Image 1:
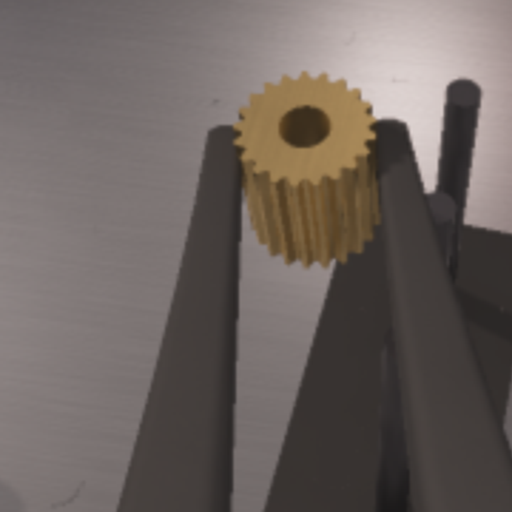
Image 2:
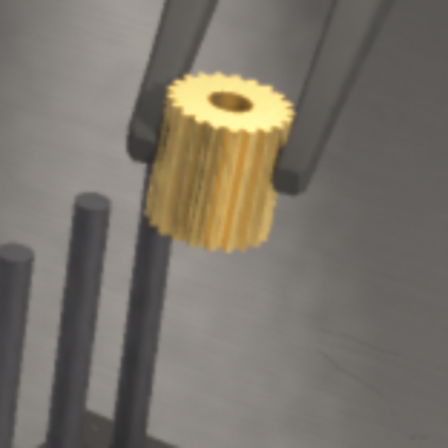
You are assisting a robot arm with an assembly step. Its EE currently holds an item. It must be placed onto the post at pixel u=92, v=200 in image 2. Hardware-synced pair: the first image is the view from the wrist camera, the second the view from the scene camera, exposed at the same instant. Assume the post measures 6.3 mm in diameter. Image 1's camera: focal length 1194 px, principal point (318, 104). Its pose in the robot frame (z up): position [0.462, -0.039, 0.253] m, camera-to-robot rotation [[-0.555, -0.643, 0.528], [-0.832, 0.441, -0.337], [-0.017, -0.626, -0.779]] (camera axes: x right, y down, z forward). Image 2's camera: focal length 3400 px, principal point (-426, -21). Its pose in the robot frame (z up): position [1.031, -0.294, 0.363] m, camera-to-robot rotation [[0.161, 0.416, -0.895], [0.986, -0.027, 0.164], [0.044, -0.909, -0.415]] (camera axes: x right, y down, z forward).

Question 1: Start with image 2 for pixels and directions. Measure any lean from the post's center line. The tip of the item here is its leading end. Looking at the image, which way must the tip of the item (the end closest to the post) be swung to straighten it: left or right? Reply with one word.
right

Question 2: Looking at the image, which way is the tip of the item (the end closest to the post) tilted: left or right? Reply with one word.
left

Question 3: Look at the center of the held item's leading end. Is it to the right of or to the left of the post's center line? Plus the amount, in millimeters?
right, 19 mm

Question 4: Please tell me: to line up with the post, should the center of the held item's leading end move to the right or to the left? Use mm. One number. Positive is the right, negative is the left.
-19

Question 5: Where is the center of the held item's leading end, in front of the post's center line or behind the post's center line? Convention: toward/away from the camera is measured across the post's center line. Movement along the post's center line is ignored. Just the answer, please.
in front

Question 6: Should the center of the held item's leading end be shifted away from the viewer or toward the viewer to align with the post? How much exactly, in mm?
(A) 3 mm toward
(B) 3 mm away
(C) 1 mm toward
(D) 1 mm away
B

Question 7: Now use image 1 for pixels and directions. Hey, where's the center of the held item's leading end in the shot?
(315, 212)

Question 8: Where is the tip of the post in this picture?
(436, 207)

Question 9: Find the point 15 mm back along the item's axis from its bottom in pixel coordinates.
(308, 157)

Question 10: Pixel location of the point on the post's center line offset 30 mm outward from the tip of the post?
(449, 88)

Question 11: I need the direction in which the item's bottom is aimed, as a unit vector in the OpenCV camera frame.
[0.07, 0.62, 0.78]

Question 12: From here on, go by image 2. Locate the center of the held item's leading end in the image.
(206, 220)

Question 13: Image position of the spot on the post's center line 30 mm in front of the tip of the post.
(112, 42)

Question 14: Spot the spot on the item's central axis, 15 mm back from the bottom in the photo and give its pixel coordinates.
(222, 142)

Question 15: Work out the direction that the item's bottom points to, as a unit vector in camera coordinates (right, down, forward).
[-0.09, 0.90, 0.43]

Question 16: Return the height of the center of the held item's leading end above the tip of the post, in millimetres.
1 mm

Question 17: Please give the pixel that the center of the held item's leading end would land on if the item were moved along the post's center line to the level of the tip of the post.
(206, 224)

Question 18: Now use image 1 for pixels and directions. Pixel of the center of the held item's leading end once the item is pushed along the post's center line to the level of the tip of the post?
(315, 215)
